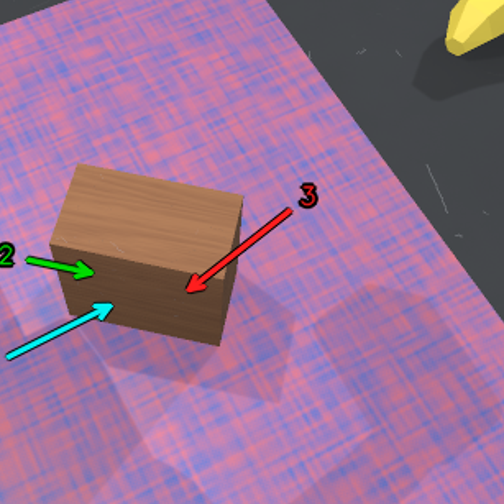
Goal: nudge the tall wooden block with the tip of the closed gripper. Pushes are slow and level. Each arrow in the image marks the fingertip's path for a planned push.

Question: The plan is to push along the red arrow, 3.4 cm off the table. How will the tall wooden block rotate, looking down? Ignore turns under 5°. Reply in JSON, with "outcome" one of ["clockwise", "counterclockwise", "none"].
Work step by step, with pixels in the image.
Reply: The push goes from (289, 211) to (189, 289).
In the image, it goes mostly left.
The center of mass is at (151, 258). Projected to the push's height, it's at (151, 253).
The push's line passes below the center of mass.
Pushing left, below the center of mass, turns it clockwise.
Answer: {"outcome": "clockwise"}
